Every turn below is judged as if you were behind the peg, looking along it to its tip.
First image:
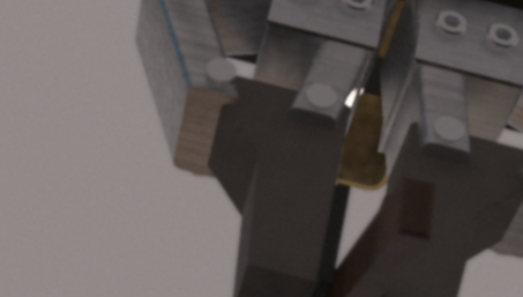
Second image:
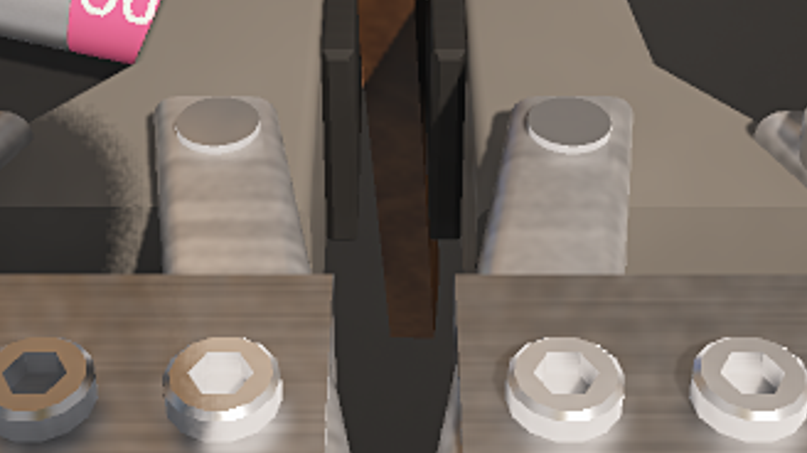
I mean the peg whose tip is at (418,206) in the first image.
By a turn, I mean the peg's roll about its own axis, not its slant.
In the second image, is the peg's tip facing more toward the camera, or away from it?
Away
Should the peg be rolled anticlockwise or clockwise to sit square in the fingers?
Anticlockwise
